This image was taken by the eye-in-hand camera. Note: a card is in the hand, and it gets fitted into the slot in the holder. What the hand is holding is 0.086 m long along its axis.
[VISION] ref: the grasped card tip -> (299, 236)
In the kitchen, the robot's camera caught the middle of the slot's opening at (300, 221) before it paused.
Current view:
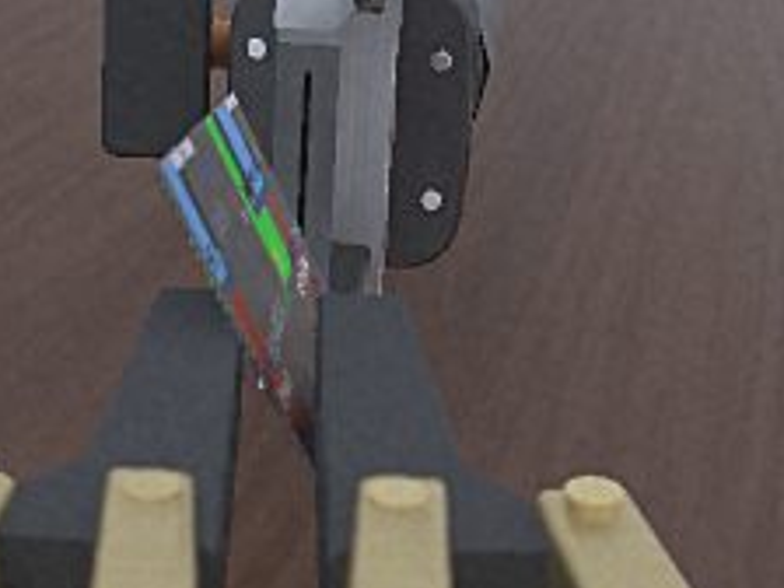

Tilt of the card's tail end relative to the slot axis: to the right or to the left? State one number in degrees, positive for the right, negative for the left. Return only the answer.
-2
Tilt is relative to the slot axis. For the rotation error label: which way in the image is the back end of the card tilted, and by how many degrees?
Left, 2°
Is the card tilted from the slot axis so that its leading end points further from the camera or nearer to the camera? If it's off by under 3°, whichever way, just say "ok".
Further
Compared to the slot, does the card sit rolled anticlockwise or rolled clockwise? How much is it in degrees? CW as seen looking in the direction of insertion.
28° anticlockwise
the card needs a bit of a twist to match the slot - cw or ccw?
cw
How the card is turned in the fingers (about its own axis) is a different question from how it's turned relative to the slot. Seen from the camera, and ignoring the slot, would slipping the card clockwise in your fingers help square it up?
Yes
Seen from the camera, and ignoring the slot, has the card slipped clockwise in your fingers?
No
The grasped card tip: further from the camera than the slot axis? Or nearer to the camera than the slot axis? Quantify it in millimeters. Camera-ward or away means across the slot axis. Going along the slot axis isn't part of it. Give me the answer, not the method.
0.1 mm nearer
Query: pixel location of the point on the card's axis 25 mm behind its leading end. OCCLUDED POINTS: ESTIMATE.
(294, 268)
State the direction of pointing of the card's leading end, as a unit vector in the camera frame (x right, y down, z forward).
[0.04, -0.05, 1.00]
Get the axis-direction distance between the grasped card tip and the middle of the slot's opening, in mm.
8.6
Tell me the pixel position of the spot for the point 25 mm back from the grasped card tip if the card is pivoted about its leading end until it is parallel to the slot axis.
(300, 285)
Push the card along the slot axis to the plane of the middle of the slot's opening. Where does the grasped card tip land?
(299, 221)
